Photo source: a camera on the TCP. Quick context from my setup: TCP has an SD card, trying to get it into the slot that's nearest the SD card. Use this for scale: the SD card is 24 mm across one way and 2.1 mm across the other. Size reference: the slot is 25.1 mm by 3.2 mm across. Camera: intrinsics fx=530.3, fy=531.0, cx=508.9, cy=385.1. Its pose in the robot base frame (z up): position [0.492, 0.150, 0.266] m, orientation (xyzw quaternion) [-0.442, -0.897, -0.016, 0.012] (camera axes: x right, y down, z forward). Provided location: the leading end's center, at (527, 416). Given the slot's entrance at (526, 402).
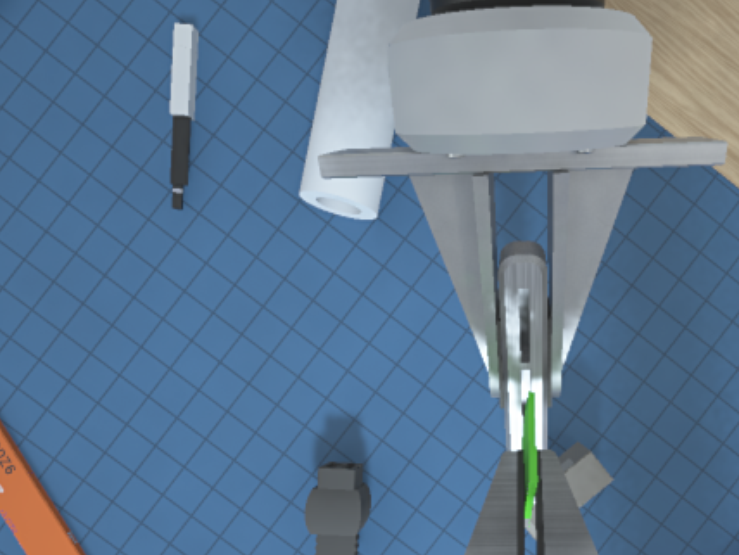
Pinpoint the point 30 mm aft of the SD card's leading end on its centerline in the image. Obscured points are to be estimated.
(529, 499)

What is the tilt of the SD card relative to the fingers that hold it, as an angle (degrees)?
6.4°

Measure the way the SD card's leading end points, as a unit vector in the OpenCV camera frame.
[0.01, -0.73, 0.68]

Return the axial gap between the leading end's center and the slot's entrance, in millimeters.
12 mm

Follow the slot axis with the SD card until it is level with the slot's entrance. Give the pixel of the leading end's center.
(527, 396)

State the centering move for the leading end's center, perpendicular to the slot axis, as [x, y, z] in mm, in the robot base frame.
[1.8, 1.1, -1.2]

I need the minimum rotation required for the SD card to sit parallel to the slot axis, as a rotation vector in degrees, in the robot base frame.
[9, -12, -1]

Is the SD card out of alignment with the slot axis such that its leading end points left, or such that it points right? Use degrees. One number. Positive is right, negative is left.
0.5

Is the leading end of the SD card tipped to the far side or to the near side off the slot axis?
near side

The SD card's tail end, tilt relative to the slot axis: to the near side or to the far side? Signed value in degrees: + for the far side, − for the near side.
15.3

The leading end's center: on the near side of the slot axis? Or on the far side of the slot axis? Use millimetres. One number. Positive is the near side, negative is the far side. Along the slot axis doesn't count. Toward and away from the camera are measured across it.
2

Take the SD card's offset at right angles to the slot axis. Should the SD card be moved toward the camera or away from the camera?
away from the camera

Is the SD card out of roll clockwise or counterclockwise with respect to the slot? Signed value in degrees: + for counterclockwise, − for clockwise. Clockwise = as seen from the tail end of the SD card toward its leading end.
-5.9

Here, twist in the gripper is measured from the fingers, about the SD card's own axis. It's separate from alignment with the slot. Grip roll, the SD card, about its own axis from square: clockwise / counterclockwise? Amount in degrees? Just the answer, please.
clockwise, 5.9°
